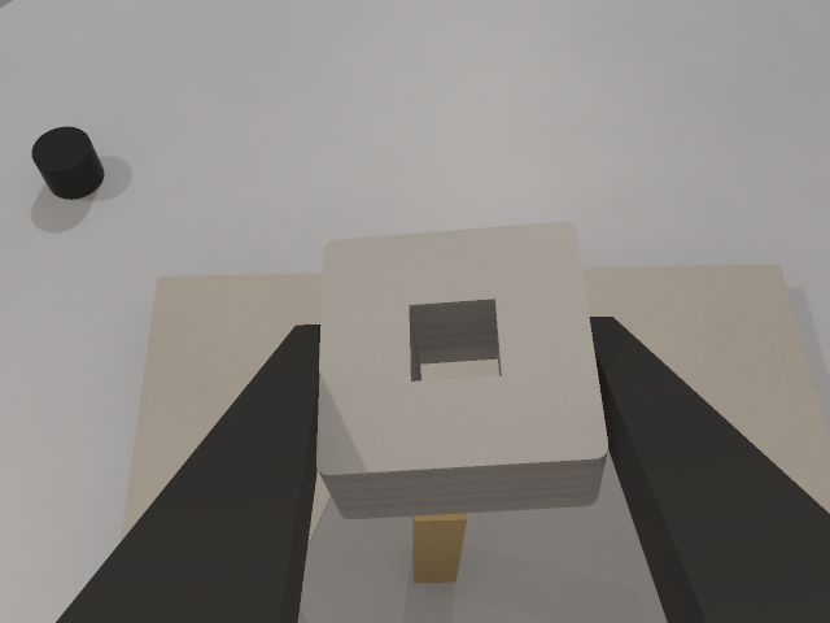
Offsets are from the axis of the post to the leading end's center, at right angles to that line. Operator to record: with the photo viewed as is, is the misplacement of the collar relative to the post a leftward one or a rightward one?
Rightward
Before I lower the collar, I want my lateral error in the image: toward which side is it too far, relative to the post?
The right.
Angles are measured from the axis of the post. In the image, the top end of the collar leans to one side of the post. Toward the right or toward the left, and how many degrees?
Toward the left, 6°
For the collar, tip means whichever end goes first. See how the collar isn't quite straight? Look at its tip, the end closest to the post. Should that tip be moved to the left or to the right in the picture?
Left
